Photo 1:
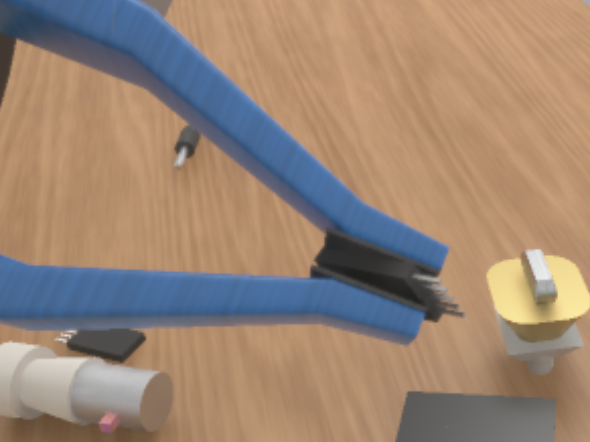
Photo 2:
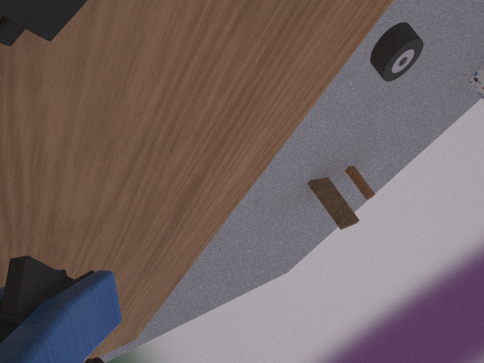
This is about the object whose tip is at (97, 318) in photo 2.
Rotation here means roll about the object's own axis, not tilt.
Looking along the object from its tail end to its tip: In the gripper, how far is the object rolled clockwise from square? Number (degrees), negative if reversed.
-16.0
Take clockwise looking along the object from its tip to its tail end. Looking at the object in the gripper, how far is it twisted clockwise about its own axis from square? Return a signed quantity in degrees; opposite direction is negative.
16.0
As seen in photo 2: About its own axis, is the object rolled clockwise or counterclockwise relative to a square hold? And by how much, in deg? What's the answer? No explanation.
16.0 degrees counterclockwise
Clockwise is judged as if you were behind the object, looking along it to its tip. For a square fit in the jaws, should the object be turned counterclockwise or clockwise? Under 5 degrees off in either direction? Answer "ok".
Clockwise
